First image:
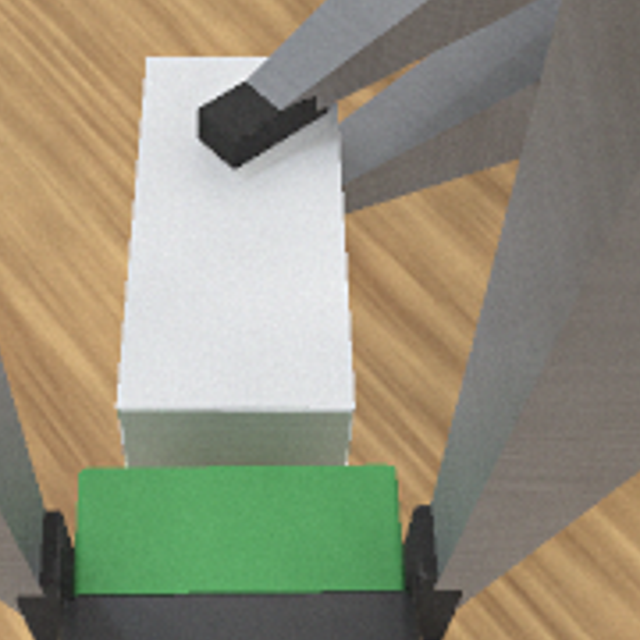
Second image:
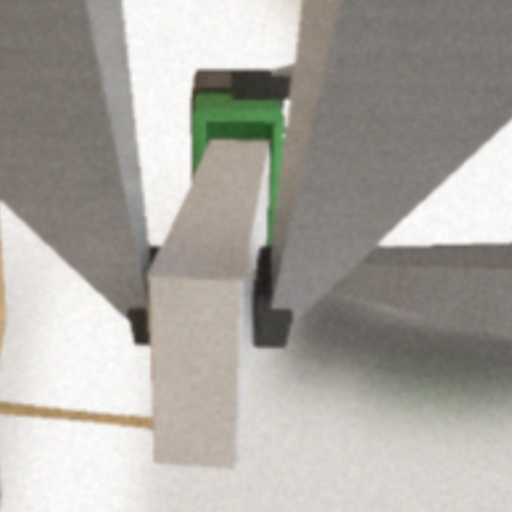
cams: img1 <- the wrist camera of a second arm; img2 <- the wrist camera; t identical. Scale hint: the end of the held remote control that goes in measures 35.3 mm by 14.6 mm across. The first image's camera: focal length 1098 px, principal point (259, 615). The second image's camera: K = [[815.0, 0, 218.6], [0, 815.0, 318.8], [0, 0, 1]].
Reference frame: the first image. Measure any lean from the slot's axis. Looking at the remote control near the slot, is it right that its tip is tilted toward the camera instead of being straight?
Yes
